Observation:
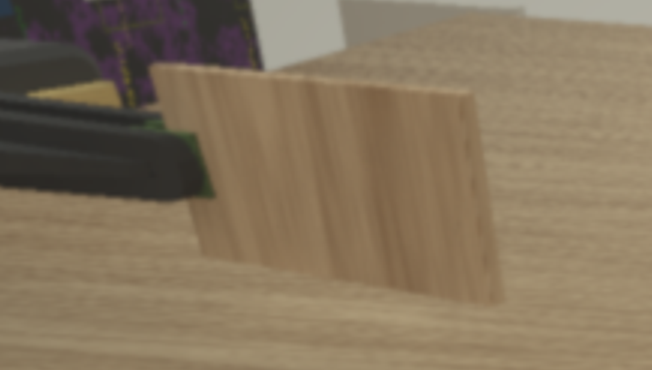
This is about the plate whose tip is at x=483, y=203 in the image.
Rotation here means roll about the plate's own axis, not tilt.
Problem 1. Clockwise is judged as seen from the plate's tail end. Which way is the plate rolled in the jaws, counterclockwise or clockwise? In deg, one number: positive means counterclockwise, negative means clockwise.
+2.5
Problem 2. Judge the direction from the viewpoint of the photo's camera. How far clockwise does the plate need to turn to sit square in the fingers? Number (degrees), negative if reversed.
-2.5
